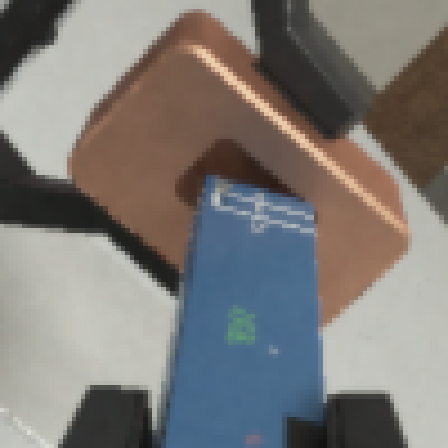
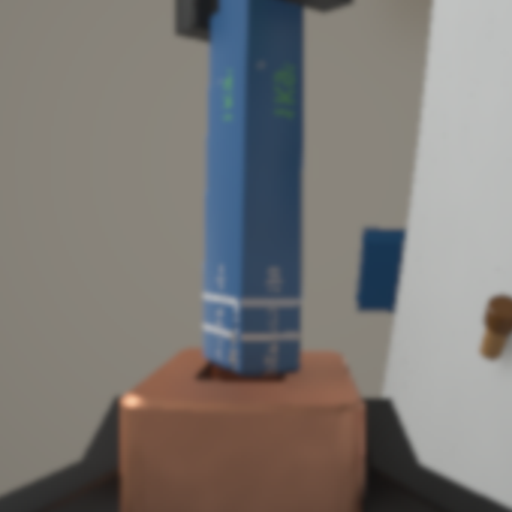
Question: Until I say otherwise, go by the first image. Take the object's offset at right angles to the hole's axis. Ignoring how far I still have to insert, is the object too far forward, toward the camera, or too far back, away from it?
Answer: It's too far back.
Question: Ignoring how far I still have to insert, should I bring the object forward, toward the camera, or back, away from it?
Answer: I should bring it forward.
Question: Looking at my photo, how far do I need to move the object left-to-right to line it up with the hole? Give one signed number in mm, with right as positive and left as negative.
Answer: -1.1 mm
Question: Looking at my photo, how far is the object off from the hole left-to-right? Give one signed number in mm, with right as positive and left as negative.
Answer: +1.1 mm
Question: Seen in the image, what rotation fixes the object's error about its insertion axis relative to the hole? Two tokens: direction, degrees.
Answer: clockwise 26.2
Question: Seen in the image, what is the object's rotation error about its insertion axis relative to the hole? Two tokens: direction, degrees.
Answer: anticlockwise 26.2
